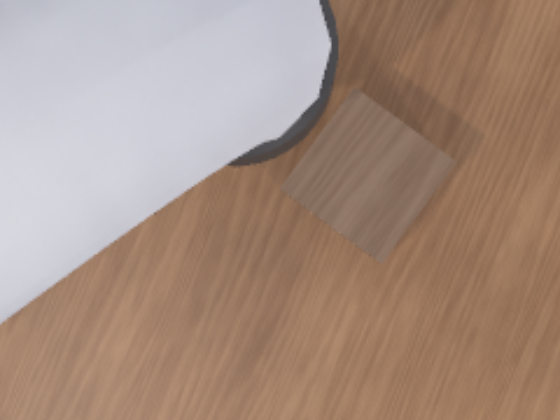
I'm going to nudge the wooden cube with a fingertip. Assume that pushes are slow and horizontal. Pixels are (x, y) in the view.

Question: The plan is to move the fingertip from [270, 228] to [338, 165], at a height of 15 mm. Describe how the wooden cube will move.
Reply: It slides, and turns clockwise by about 20° (seen from above).
